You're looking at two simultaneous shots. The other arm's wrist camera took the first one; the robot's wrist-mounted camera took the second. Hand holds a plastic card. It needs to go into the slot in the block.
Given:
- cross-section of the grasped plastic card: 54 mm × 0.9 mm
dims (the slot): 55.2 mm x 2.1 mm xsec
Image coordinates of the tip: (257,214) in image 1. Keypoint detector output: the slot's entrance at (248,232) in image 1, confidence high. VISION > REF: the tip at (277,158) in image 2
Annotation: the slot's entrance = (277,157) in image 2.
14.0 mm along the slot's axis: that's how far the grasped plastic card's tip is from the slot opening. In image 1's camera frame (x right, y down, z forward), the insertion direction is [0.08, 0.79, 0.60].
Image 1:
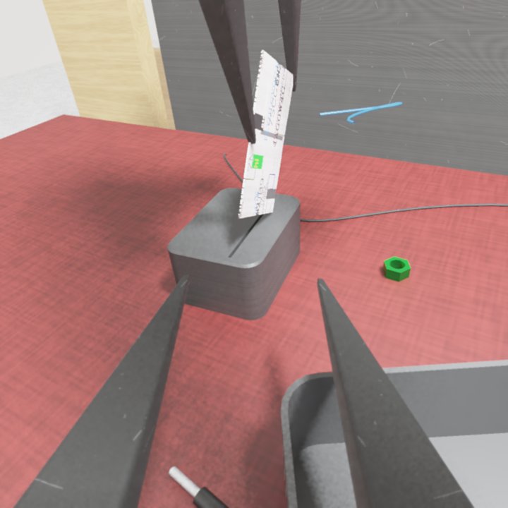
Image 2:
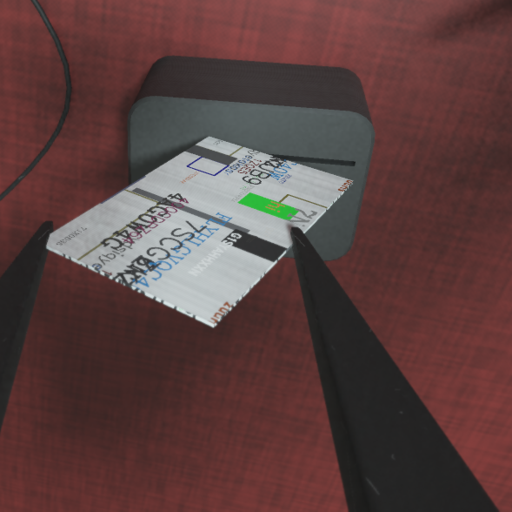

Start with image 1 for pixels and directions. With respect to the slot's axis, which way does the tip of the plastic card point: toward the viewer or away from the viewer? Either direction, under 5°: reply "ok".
Toward
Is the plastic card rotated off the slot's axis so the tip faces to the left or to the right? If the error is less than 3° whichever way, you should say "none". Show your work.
Tip at (257,214)
50 mm back along its center line: (269,130)
If it were straight, that would be at (250,135)
The difference has a component of 20.6 px to the right
At about 1.78 px/mm, that's 20.6 / 1.78 = 11.6 mm
Its tail end leans asin(11.6 / 50) = 13° that way, so its tip points to the left
Final answer: Left
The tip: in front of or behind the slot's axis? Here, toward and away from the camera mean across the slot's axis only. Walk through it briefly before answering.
Image 1: tip at (257,214), slot at (248,232)
Image 2: tip at (277,158), slot at (277,157)
Let g be the gap along the axis, d the offset away from image 1's camera, and s the offset to the right in image 1
s ≈ 6.6 mm
In image 1 it looks 10.4 mm out along the axis: 0.84 g + 0.55 d - 0.01 s = 10.4
In image 2 it looks -0.1 mm across the axis (right is positive): -0.93 d - 0.36 s = -0.1
Solving: g = 14.1 mm, d = -2.4 mm
Final answer: In front
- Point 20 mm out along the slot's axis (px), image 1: (245,205)
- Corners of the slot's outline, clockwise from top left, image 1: (262,211), (265,212), (231,257), (228,256)
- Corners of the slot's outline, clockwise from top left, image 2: (202,148), (354,161), (353,166), (202,153)
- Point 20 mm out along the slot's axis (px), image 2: (276,185)
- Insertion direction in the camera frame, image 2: [0.15, -0.52, 0.84]
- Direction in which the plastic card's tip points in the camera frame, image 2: [0.57, -0.39, 0.73]
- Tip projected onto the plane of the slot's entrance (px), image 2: (277,139)
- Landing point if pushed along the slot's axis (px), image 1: (258,233)
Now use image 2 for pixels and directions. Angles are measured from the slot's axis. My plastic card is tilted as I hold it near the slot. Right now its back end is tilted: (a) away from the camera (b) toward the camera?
b
